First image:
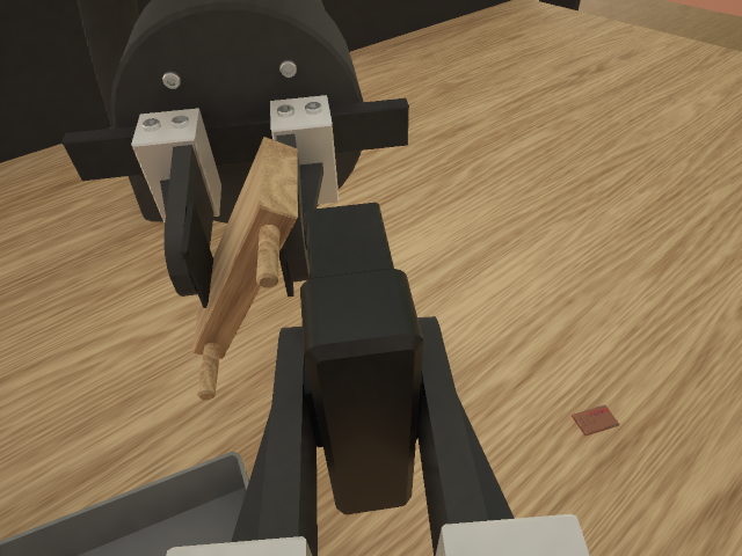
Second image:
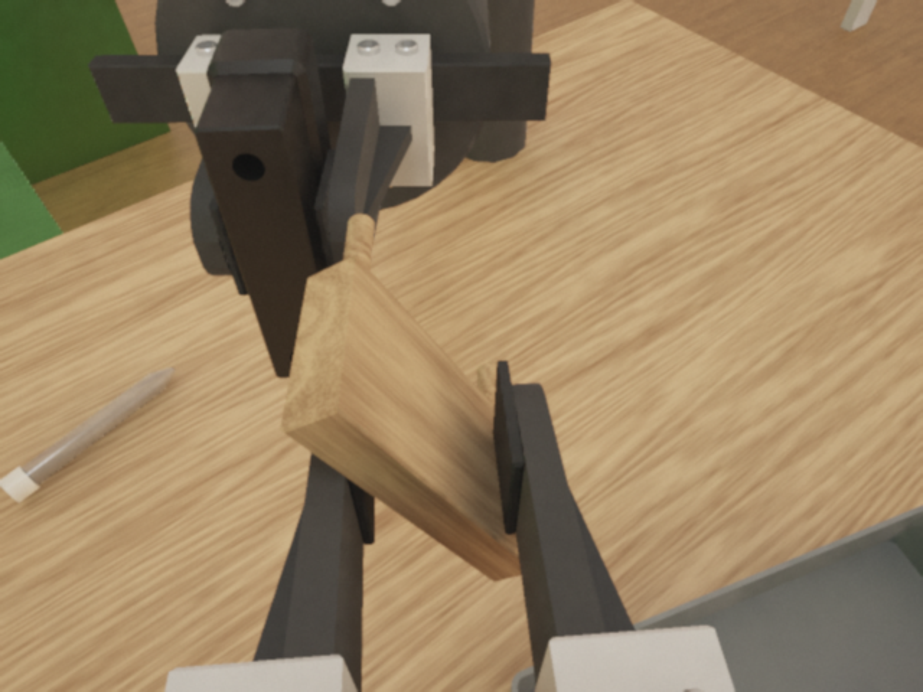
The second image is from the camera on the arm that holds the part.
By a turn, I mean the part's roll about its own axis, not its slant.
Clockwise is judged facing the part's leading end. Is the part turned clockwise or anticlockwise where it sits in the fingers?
clockwise

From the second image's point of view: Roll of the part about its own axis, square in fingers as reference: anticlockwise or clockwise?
anticlockwise

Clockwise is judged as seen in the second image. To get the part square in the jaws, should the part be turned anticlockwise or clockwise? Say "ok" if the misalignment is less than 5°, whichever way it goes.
clockwise

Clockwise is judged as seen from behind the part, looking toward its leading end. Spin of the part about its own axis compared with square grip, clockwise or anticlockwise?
anticlockwise
